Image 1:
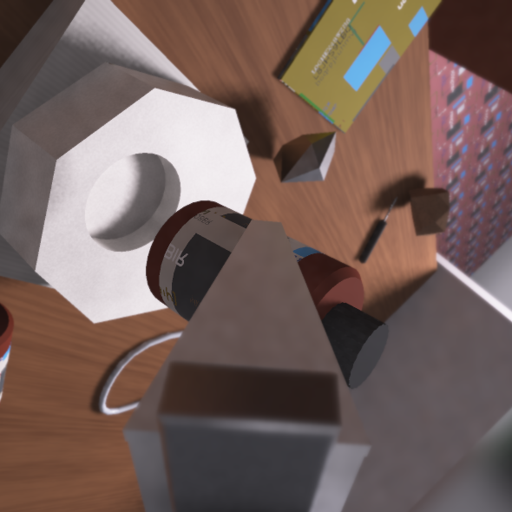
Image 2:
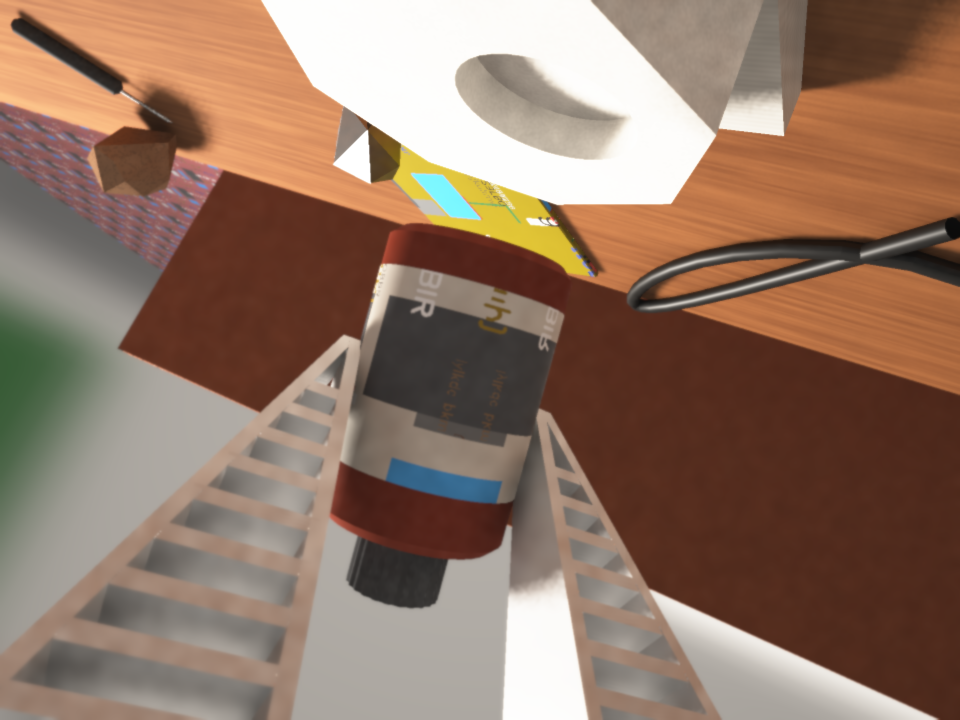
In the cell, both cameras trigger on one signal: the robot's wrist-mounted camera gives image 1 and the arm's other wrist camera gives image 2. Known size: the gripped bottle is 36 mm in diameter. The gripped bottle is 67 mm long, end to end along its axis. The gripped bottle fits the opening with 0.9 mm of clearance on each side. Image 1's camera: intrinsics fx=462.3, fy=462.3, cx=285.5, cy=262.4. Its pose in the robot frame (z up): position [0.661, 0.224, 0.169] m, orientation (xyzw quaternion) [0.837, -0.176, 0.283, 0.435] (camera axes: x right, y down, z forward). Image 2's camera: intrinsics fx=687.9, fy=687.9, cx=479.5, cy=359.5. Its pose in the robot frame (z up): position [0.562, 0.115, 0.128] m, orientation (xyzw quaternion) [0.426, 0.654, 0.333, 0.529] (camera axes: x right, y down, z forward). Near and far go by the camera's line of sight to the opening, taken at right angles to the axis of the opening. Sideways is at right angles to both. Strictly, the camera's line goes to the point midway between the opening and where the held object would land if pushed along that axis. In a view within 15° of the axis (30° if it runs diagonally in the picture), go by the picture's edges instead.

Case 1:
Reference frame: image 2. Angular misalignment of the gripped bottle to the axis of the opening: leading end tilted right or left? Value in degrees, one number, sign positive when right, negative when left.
-5.2
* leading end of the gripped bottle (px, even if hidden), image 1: x=189, y=251
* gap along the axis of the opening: 30 mm
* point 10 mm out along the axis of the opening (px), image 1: x=153, y=217
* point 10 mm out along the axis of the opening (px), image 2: x=527, y=159
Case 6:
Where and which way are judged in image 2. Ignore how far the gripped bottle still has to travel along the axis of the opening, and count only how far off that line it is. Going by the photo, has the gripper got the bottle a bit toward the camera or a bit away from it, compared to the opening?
A bit toward the camera, 1 mm.
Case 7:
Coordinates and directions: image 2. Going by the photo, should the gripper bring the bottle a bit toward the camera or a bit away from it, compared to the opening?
A bit away from the camera, 1 mm.
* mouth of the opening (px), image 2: x=544, y=112
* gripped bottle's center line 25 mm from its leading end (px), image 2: x=449, y=376
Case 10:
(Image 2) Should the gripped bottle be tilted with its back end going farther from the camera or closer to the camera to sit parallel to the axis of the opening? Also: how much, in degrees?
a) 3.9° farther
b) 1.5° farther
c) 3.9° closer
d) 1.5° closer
c
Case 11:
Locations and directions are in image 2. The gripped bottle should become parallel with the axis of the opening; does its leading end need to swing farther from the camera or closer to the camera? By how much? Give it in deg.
3.9° farther
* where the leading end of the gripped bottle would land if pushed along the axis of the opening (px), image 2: x=537, y=106
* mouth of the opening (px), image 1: x=136, y=204
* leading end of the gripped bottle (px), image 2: x=483, y=250
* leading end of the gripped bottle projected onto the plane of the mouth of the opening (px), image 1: x=135, y=210
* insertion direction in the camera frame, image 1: [-0.73, -0.50, 0.47]
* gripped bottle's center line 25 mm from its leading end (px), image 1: x=246, y=284
